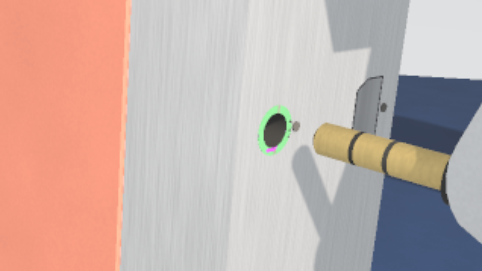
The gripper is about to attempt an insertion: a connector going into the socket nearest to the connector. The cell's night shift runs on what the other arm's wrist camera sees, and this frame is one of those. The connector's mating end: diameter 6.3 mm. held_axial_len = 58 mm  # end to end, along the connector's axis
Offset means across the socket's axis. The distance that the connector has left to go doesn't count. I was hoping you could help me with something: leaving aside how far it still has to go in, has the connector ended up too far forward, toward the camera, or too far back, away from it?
back

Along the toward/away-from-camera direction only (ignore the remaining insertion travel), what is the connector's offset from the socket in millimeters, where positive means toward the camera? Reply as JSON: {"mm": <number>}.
{"mm": -4}

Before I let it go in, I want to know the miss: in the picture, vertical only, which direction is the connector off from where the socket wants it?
Up
